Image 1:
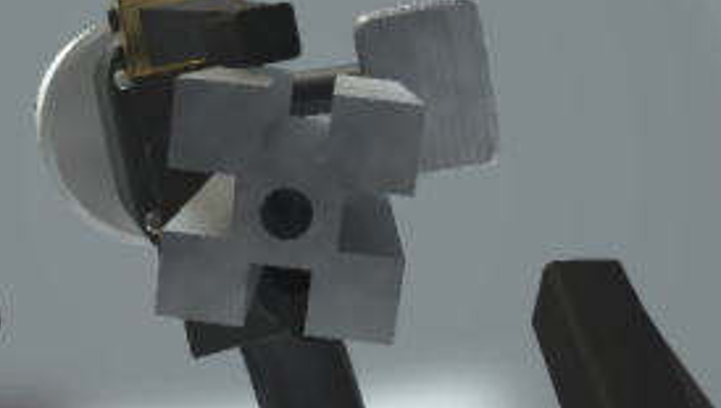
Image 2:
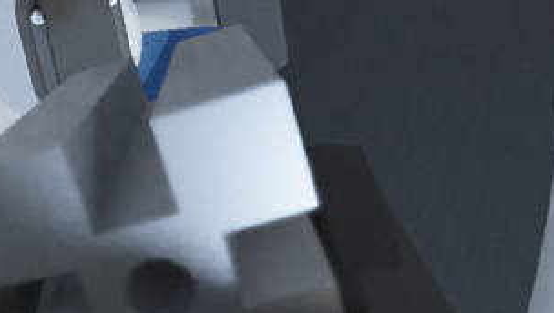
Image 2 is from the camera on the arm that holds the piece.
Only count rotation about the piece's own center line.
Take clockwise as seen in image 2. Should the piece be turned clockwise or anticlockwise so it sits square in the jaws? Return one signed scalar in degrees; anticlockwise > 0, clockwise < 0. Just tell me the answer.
-17.1

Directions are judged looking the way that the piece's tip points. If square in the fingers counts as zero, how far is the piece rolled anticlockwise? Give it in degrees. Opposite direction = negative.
17.1
